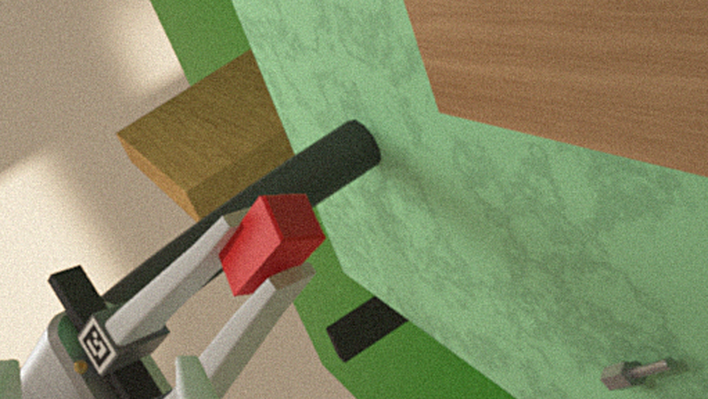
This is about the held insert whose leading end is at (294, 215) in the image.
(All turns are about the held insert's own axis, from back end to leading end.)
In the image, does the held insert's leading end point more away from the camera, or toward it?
toward
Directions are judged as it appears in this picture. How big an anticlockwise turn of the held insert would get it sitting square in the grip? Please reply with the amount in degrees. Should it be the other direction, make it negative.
16.7
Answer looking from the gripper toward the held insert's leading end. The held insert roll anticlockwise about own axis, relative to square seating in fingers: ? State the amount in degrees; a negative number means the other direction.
16.7
